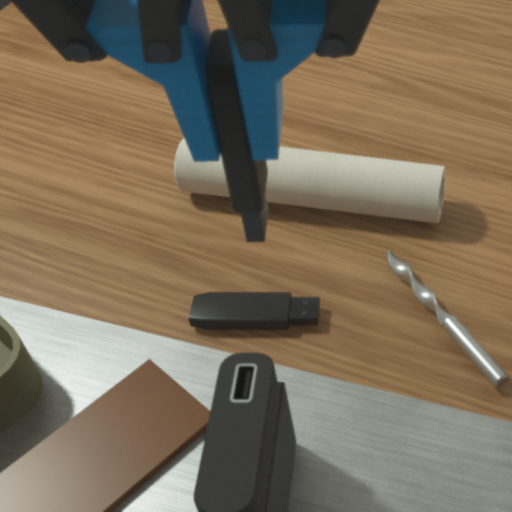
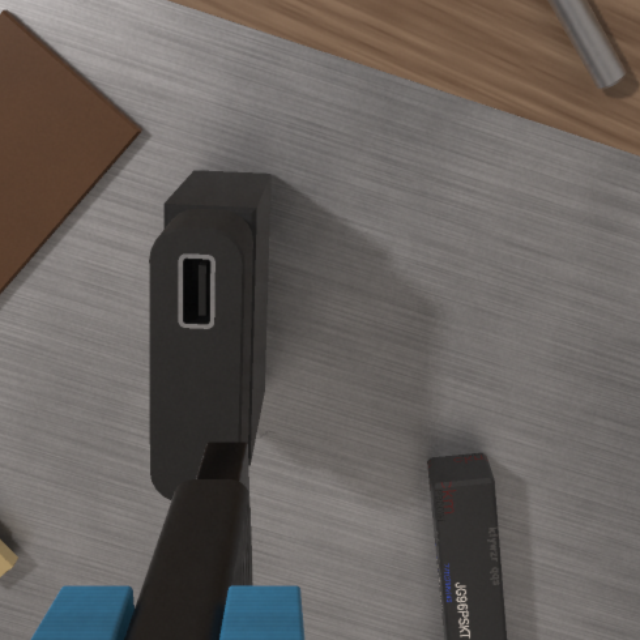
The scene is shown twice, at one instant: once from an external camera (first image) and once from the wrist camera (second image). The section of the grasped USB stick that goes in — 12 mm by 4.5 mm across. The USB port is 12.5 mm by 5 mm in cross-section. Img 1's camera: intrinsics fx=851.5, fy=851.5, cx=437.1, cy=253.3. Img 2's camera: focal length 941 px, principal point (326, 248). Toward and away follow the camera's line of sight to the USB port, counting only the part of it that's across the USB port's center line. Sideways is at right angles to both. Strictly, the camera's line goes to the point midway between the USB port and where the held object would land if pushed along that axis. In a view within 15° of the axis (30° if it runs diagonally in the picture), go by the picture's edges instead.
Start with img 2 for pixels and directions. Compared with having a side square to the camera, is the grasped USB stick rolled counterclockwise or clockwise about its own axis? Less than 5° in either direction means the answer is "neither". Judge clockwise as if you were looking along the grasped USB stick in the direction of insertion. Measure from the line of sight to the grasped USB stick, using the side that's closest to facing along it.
Counterclockwise
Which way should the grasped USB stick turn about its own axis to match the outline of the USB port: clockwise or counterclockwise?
Clockwise
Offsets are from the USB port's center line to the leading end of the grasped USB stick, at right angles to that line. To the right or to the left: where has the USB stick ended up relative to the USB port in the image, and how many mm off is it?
To the right, 14 mm
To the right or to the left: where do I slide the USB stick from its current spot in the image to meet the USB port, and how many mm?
To the left, 14 mm
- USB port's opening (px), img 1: (243, 382)
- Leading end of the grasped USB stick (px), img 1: (257, 225)
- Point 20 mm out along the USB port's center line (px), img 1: (233, 344)
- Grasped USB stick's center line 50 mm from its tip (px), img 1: (225, 57)
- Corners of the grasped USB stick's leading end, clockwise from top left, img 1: (250, 208), (268, 208), (265, 242), (246, 243)
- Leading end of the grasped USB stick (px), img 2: (229, 491)
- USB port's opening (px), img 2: (196, 291)
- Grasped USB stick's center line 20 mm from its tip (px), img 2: (203, 603)
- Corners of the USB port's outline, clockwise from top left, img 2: (183, 257), (210, 259), (209, 324), (182, 323)
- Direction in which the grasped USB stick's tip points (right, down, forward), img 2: [0.01, -0.25, 0.97]
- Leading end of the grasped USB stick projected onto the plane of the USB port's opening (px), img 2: (273, 297)
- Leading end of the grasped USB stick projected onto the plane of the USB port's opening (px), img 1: (289, 384)
